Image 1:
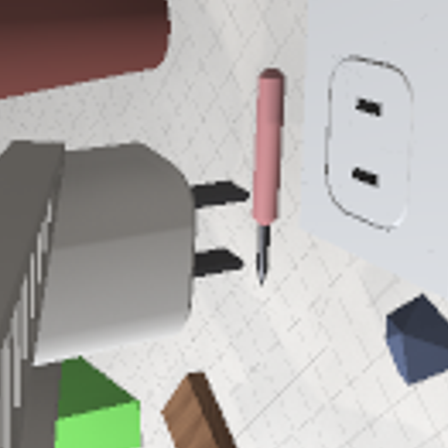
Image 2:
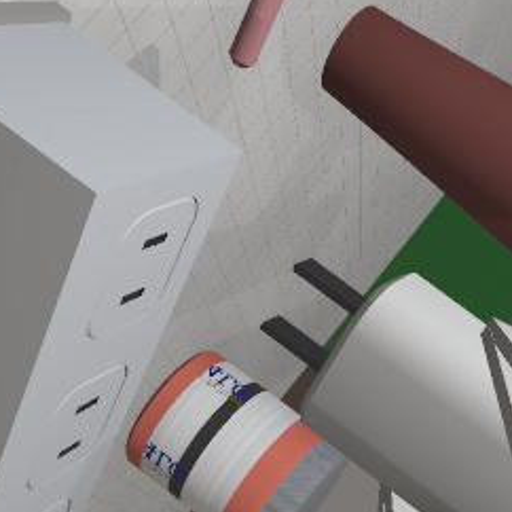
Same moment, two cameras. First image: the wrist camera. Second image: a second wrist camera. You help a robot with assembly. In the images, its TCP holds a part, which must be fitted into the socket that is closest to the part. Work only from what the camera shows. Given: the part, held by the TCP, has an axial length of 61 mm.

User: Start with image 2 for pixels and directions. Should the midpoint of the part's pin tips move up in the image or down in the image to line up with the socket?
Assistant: down
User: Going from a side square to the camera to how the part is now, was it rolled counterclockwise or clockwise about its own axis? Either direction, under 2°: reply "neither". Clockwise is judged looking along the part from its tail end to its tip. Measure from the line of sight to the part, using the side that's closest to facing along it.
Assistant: counterclockwise
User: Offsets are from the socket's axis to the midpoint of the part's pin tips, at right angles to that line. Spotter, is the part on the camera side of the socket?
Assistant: Yes
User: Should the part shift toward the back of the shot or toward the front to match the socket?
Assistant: Toward the back
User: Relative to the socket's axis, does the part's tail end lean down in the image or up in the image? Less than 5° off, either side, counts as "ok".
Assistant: ok
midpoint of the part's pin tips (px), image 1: [238, 224]
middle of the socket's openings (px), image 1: [367, 142]
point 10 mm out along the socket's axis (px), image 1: [320, 149]
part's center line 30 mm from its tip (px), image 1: [80, 251]
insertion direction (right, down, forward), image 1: [0.90, -0.14, 0.41]
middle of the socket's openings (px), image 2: [143, 269]
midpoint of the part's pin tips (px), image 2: [284, 292]
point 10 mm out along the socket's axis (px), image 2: [186, 301]
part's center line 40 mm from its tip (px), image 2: [466, 428]
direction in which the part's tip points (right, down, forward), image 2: [-0.80, -0.60, 0.08]
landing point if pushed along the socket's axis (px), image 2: [174, 211]
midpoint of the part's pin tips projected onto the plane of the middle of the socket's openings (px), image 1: [354, 204]
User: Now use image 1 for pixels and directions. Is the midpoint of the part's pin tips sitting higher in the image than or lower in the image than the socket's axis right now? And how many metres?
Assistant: lower, 0.0106 m
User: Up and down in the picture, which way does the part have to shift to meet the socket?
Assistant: Up
